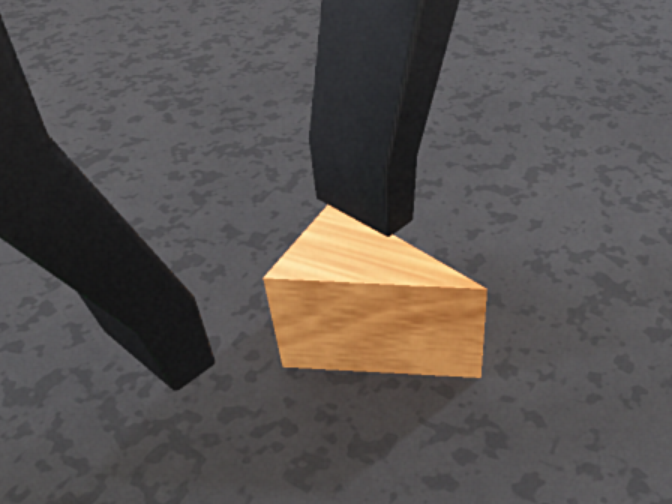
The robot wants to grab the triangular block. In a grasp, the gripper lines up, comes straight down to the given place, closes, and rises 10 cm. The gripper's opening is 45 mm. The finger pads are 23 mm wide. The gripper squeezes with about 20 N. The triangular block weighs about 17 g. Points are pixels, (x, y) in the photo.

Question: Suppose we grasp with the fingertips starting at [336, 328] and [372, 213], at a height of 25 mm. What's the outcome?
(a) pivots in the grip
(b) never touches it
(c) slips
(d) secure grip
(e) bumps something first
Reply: d
